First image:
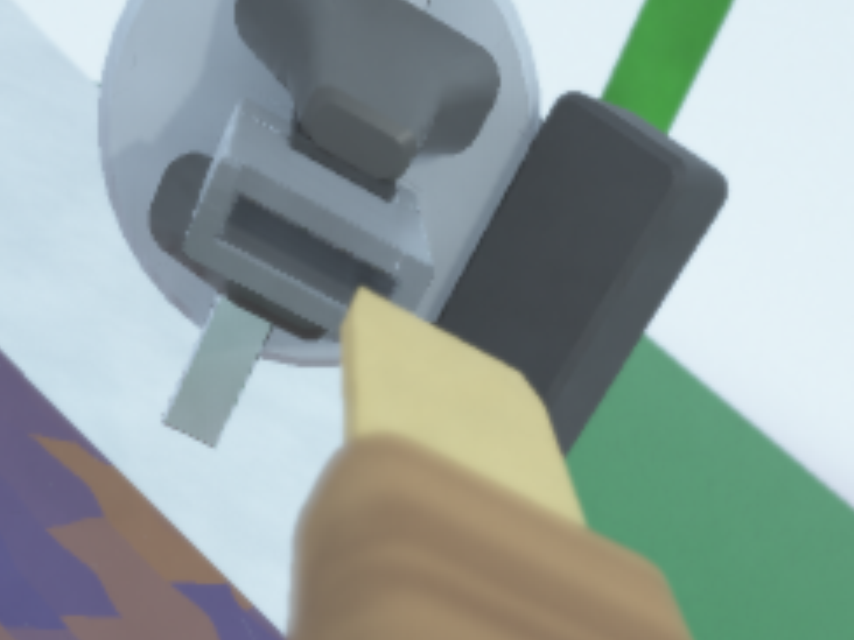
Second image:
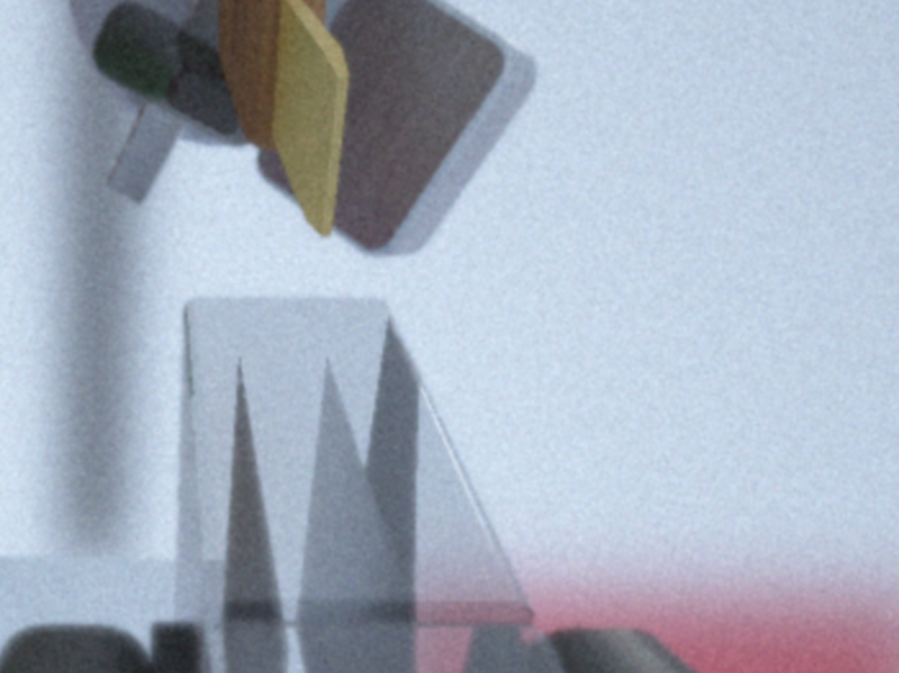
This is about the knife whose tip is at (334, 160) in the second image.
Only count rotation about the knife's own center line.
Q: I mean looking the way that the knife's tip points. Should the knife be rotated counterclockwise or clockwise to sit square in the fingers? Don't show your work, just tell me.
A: Counterclockwise
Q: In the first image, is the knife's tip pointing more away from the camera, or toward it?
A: Away
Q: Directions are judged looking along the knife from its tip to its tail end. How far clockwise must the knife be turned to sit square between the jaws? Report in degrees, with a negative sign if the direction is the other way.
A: +28
